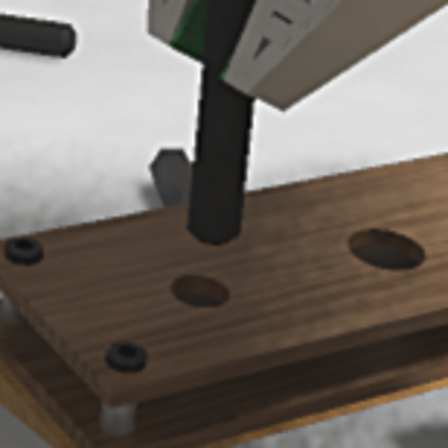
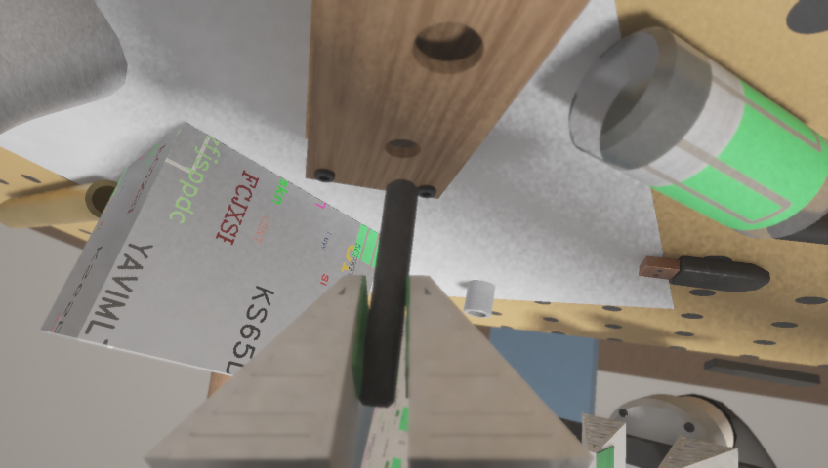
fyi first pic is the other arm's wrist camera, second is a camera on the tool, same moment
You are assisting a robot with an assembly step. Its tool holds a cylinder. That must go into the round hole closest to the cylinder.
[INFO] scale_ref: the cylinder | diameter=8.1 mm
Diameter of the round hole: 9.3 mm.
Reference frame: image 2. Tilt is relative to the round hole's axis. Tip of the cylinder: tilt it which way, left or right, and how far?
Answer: 3.1° to the left
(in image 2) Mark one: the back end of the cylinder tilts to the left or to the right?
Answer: left
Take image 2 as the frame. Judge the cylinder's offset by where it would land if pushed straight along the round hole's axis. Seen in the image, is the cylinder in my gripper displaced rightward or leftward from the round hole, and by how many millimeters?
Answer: Rightward, 0.7 mm
